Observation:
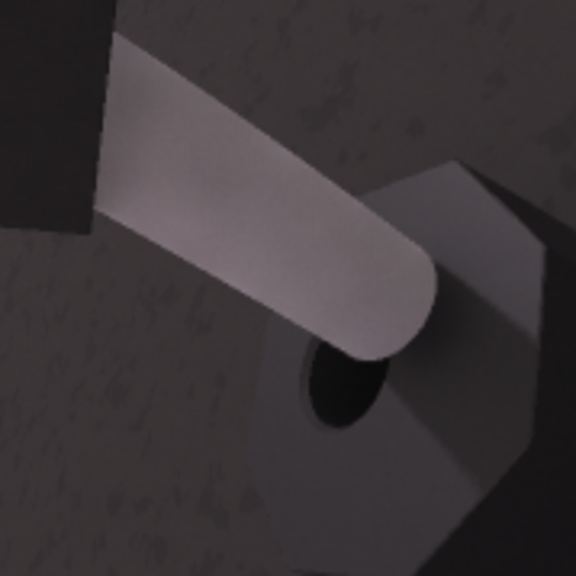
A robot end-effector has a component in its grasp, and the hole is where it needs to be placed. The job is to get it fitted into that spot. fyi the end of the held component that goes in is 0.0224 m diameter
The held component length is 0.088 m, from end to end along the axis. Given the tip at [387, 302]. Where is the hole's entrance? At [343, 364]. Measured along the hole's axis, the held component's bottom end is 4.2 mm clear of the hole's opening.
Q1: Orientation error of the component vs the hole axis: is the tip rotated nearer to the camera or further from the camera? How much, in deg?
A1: 6 degrees further
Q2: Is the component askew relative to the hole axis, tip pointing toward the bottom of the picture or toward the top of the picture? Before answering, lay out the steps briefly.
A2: Tip at [387, 302]
50 mm back along its center line: [174, 164]
If it were straight, that would be at [140, 201]
The difference has a component of 43.9 px toward the top of the picture
At about 6.76 px/mm, that's 43.9 / 6.76 = 6.5 mm
Its back end leans asin(6.5 / 50) = 7° that way, so its tip points toward the bottom of the picture
Answer: down
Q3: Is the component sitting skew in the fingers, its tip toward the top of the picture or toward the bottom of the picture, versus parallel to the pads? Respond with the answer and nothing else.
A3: down
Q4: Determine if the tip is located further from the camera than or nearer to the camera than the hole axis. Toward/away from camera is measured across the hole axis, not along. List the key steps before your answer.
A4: Tip at [387, 302], hole at [343, 364]
Gap along the axis ≈ 4.2 mm
Pushed straight in, it lands at [404, 310]
Its miss has a component of 37.7 px nearer to the camera
Scale that way ≈ 3.35 px/mm
Offset = 37.7 / 3.35 = 11.3 mm
Answer: nearer
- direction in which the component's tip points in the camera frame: [0.76, 0.36, 0.53]
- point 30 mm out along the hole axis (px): [210, 317]
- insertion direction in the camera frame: [0.86, 0.27, 0.43]
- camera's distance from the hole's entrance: 17.8 cm
